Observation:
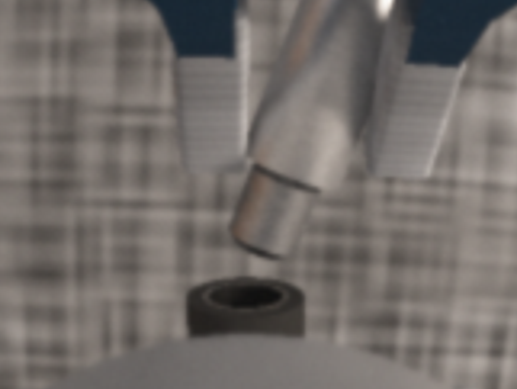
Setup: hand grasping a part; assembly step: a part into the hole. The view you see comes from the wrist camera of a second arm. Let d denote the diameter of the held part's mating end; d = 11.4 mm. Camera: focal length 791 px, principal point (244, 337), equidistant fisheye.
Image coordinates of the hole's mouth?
(245, 295)
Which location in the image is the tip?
(257, 249)
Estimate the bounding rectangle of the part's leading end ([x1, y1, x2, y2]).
[234, 237, 281, 260]
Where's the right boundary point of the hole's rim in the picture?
(282, 295)
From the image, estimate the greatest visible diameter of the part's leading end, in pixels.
50 px
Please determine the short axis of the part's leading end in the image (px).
14 px
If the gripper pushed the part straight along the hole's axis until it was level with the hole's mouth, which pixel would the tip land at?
(258, 288)
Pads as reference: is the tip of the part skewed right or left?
Left
